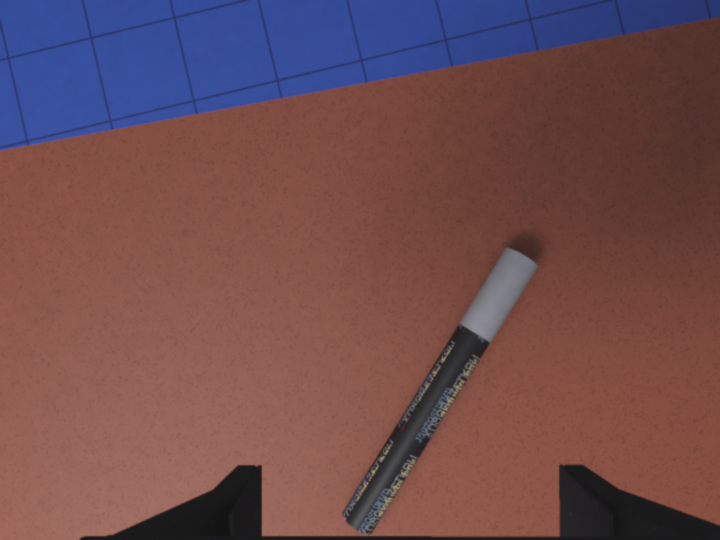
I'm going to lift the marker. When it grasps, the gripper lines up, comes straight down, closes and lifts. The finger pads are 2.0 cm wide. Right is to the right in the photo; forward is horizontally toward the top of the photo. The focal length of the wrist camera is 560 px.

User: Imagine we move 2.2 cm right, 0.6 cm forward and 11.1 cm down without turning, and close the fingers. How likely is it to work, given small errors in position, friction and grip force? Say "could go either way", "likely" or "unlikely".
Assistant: could go either way
